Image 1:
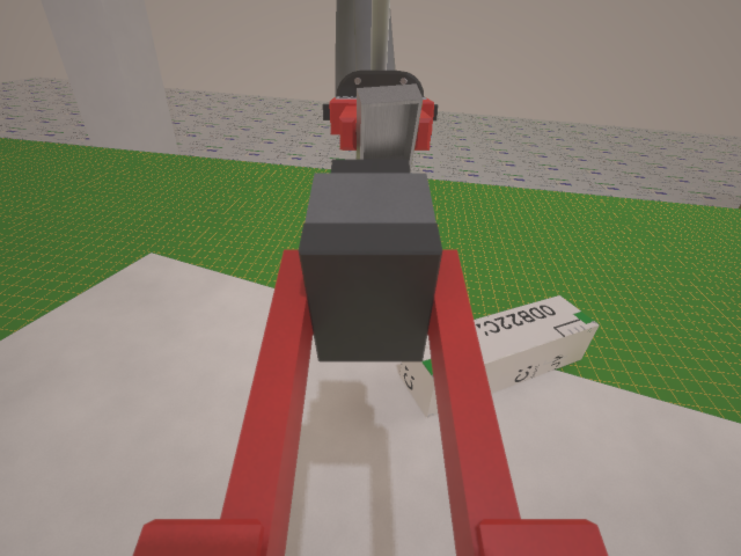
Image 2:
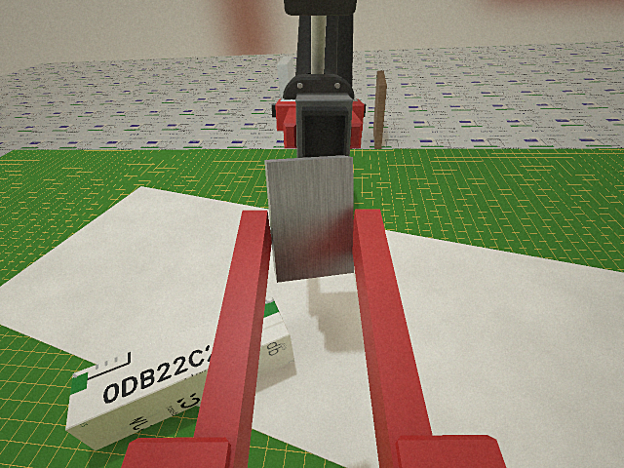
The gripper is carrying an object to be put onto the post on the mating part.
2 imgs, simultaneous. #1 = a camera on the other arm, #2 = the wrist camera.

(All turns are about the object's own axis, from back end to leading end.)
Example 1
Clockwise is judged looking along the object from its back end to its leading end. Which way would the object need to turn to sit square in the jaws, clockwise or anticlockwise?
clockwise
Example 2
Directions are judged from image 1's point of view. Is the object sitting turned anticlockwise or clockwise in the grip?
clockwise
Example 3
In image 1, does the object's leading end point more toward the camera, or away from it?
toward
